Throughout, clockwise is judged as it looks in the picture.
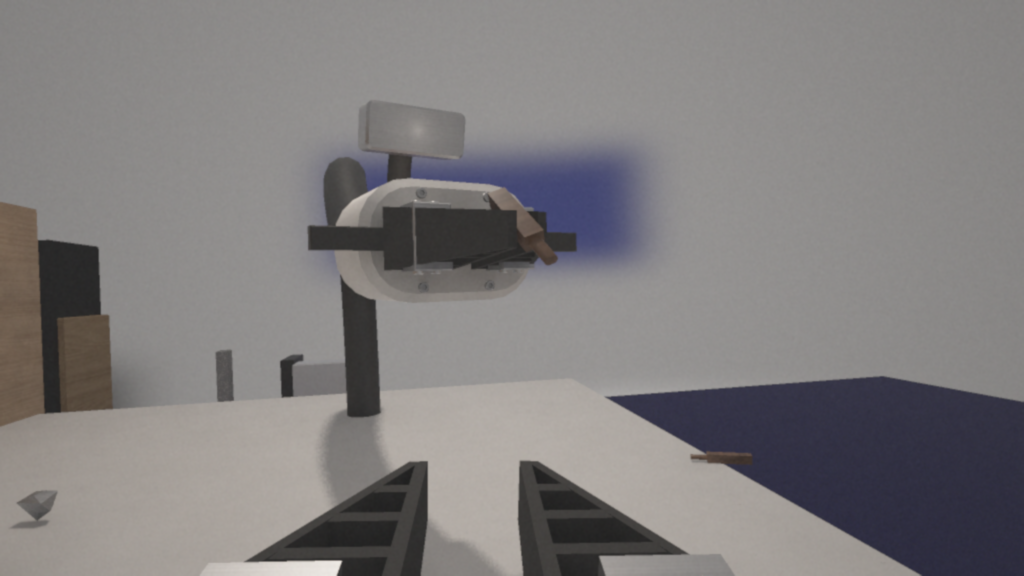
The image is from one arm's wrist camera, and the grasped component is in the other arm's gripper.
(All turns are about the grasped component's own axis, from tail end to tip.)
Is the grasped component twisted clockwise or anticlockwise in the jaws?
anticlockwise

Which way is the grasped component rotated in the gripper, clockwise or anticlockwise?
anticlockwise
